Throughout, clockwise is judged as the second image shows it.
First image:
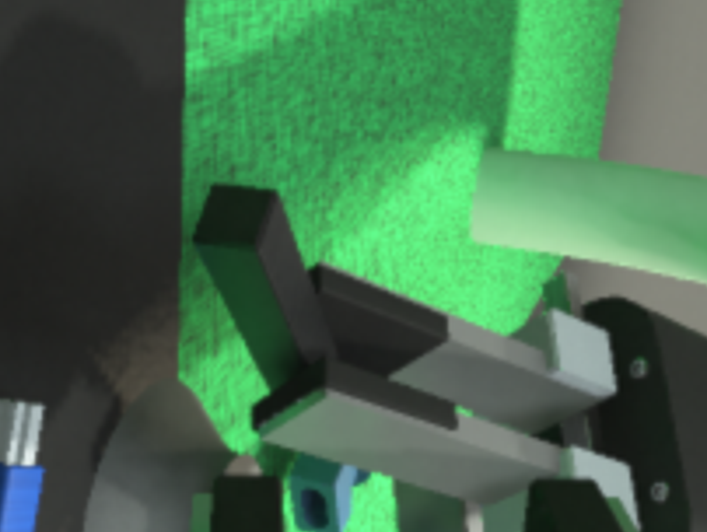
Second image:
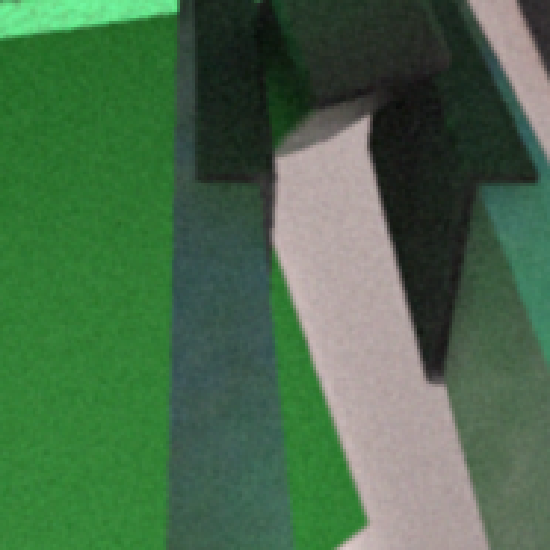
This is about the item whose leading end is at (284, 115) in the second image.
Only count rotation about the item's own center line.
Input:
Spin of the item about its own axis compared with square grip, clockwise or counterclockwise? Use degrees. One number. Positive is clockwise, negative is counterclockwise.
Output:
-19
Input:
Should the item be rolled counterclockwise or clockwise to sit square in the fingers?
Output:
Clockwise
